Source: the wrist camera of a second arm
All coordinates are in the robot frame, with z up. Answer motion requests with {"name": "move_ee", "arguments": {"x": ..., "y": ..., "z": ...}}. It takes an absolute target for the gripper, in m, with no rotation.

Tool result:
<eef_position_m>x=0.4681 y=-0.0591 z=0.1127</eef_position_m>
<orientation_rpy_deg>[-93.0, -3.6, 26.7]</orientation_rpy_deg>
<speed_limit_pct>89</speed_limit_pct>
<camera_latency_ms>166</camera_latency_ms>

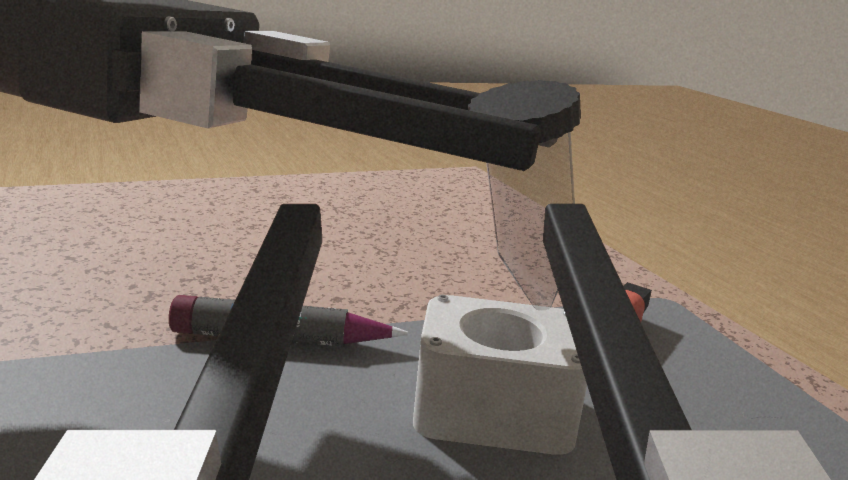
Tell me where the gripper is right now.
x=0.4681 y=-0.0591 z=0.1127

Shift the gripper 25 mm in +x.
{"name": "move_ee", "arguments": {"x": 0.4931, "y": -0.0591, "z": 0.1127}}

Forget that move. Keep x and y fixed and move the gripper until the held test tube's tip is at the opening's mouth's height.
{"name": "move_ee", "arguments": {"x": 0.4681, "y": -0.0591, "z": 0.1005}}
